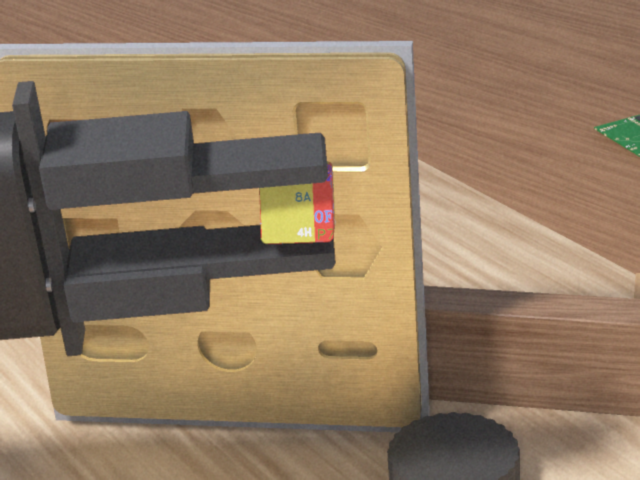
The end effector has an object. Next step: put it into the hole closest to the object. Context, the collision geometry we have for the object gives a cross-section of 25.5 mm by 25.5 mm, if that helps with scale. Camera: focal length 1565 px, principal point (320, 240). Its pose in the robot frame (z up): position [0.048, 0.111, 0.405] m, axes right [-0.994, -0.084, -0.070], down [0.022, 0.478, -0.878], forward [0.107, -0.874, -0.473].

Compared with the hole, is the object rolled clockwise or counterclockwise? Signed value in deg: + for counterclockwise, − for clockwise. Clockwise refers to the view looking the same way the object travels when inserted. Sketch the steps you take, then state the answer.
Across its leading end, its midline runs from (264, 197) to (334, 195)
Matched to the hole, that would run from (264, 197) to (334, 195)
So it's rolled about 0°
So: 0
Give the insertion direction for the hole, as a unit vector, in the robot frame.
[-0.07, -1.00, 0.00]
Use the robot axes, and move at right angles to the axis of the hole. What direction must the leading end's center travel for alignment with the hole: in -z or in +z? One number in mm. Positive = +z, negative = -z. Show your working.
Move right ≈ 3.8 mm, along [-0.92, 0.07, -0.38]
Move away from the camera ≈ 2.2 mm, along [0.38, -0.03, -0.93]
z: 3.8 × -0.38 + 2.2 × -0.93 = -3.5 mm
So: -3.5
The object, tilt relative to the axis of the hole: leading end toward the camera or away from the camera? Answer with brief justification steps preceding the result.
Leading end at (299, 196)
20 mm back along its center line: (296, 207)
If it were straight, that would be at (289, 222)
The difference has a component of 15.1 px toward the camera
At about 2.48 px/mm, that's 15.1 / 2.48 = 6.1 mm
Its tail end leans asin(6.1 / 20) = 18° that way, so its leading end points away from the camera
So: Away
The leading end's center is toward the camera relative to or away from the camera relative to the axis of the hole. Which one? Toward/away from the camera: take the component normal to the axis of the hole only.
Toward
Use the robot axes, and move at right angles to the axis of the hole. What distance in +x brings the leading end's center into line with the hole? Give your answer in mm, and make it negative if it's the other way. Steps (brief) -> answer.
Move right ≈ 3.8 mm, along [-0.92, 0.07, -0.38]
Move away from the camera ≈ 2.2 mm, along [0.38, -0.03, -0.93]
x: 3.8 × -0.92 + 2.2 × 0.38 = -2.7 mm
So: -2.7
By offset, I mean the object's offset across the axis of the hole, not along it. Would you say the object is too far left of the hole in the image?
Yes
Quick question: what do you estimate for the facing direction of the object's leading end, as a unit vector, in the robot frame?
[0.06, -0.96, -0.28]
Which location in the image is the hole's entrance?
(331, 136)
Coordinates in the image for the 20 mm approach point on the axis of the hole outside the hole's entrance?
(324, 158)
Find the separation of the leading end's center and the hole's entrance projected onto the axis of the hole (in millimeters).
59.1
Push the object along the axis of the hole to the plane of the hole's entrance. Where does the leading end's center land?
(324, 128)
